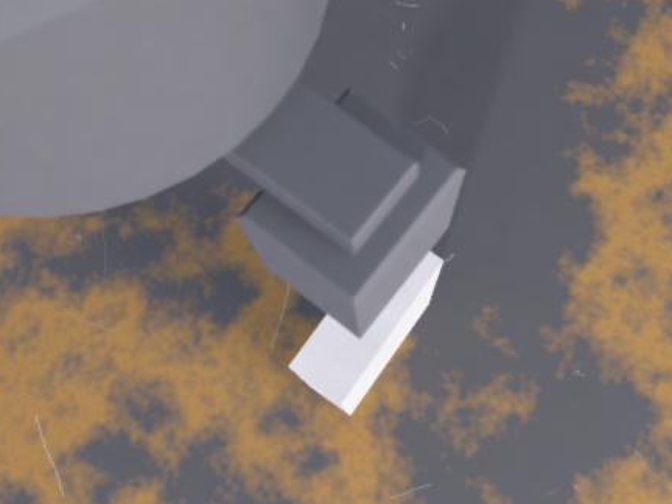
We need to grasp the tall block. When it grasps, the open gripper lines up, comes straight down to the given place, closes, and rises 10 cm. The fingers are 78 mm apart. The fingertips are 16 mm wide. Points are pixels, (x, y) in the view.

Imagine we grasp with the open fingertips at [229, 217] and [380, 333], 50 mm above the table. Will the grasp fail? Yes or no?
Yes
